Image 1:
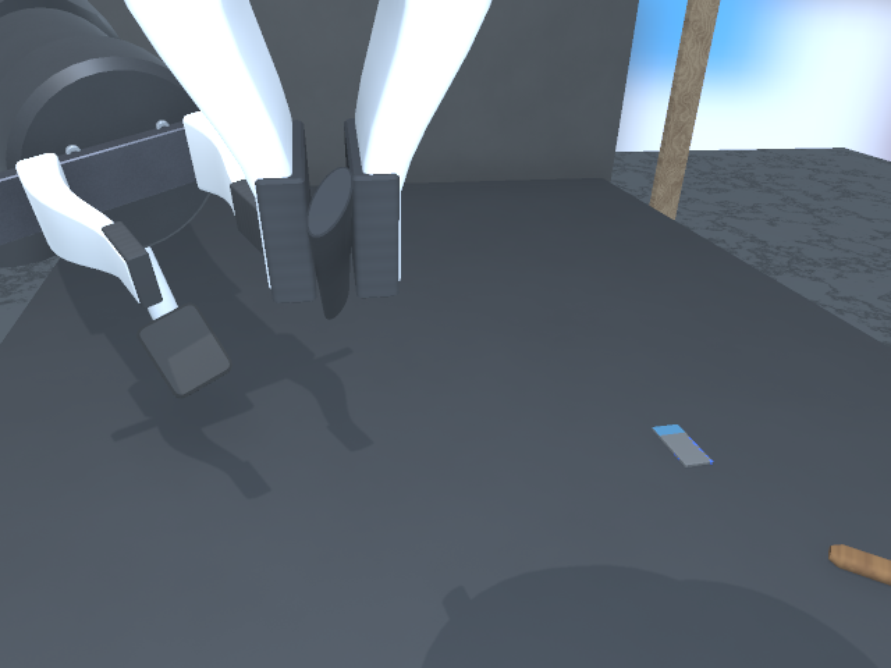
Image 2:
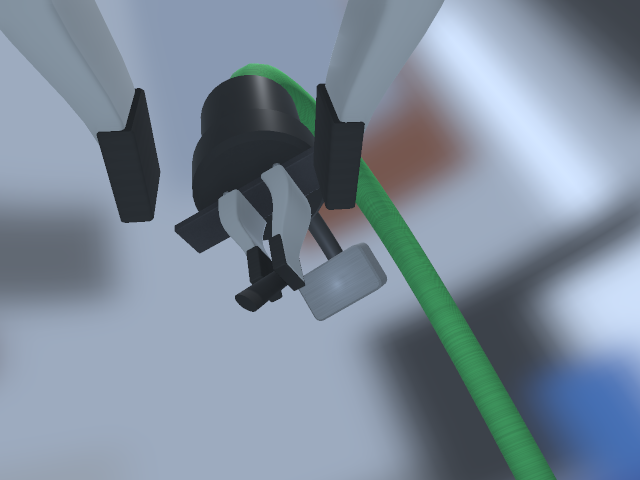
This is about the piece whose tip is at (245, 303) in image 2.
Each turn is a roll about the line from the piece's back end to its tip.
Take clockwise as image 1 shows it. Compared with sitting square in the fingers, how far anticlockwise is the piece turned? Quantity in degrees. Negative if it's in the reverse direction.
-29

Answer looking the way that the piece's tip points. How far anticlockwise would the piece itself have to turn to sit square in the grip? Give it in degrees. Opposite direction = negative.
29

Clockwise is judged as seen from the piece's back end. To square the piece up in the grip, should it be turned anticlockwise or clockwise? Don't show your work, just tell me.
anticlockwise

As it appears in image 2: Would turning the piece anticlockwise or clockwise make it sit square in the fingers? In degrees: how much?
29 degrees clockwise
